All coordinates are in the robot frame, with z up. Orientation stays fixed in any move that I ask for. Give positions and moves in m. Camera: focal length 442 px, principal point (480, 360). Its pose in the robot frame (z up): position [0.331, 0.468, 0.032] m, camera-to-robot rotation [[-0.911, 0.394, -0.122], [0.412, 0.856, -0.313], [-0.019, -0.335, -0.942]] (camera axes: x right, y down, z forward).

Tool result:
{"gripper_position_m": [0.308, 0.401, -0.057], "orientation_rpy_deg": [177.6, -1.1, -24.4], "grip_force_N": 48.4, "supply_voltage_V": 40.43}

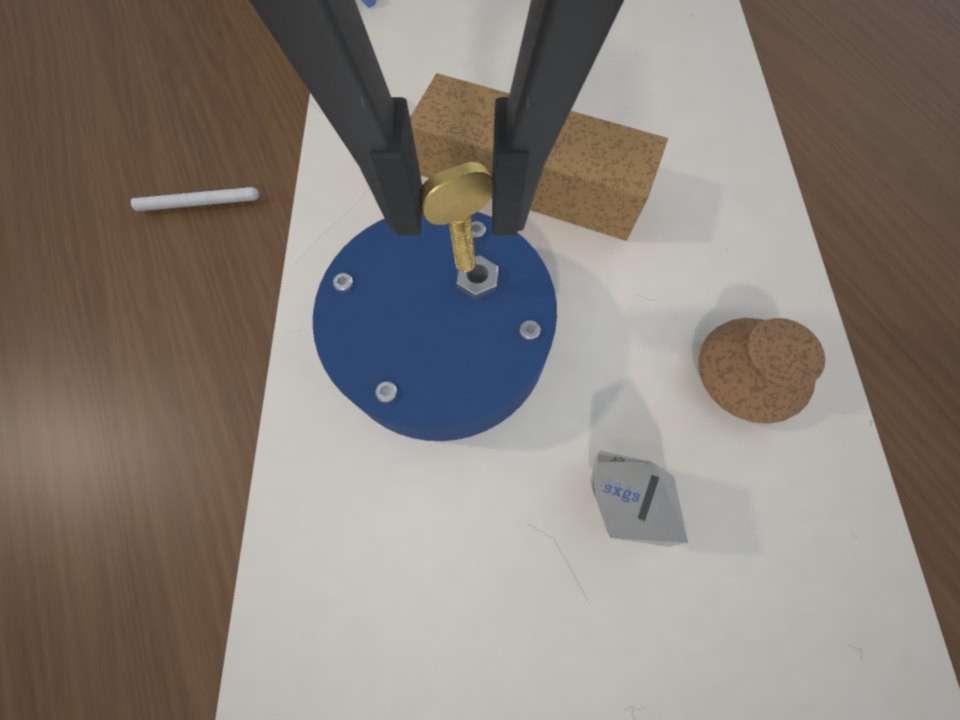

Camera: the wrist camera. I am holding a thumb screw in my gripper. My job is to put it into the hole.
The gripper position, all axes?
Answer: [0.308, 0.401, -0.057]
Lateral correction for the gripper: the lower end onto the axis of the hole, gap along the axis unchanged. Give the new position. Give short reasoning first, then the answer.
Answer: Now at [0.308, 0.401, -0.057]
Move by [-0.004, -0.001, 0.000]
x: 0.308 - 0.004 = 0.304
y: 0.401 - 0.001 = 0.400
z: -0.057 + 0.000 = -0.057
=> [0.304, 0.400, -0.057]
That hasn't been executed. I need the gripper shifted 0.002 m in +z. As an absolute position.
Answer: [0.308, 0.401, -0.055]
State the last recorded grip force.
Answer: 48.4 N
